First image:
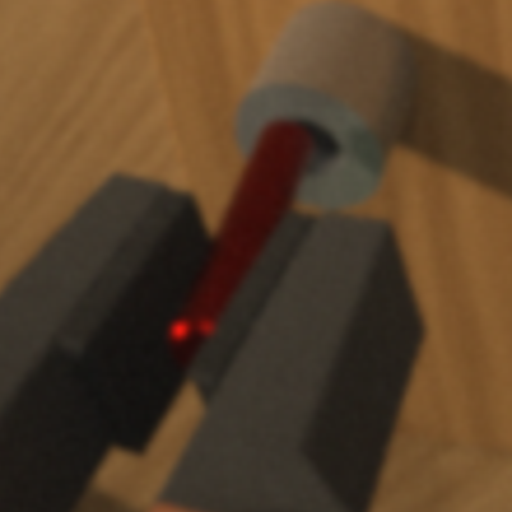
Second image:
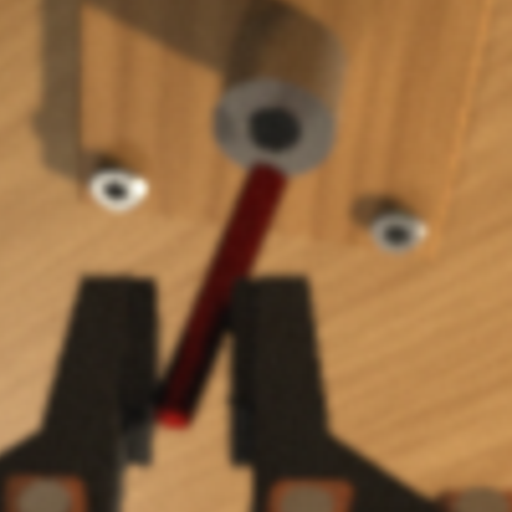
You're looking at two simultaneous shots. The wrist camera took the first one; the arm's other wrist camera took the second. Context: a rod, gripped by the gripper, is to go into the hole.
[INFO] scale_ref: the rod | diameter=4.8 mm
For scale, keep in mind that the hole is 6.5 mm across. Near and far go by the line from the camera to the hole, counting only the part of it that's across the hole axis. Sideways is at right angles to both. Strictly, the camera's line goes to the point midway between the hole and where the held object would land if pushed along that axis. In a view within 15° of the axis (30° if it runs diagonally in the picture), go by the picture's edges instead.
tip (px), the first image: (286, 143)
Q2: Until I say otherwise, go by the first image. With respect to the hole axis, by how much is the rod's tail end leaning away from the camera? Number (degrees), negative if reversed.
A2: -16
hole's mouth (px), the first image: (308, 148)
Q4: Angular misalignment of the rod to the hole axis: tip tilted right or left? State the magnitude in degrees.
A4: left, 2°
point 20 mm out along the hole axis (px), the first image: (233, 309)
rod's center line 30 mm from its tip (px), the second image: (174, 407)
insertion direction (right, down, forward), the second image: [0.12, -0.67, 0.73]
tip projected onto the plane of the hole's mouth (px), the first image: (298, 118)
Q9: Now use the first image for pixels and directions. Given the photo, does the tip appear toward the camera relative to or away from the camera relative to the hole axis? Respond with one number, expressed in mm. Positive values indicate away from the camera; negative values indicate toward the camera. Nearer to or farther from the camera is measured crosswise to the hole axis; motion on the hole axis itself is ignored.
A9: -3
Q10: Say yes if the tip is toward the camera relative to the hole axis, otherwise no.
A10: yes
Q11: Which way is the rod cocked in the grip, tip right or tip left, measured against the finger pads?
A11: left
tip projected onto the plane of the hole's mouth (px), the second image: (273, 152)
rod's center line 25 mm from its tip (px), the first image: (223, 302)
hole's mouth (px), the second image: (273, 130)
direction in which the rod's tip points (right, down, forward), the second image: [0.30, -0.79, 0.54]
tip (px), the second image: (269, 173)
